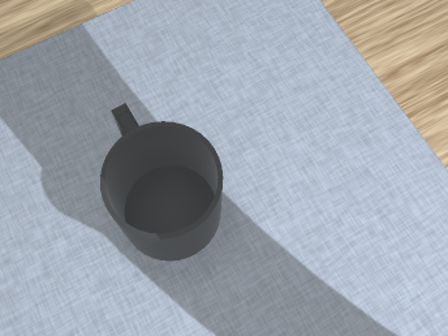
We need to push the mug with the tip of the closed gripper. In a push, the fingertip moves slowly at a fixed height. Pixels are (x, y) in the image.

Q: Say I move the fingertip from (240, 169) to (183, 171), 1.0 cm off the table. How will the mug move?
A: It slides, and turns counterclockwise by about 15° (seen from above).
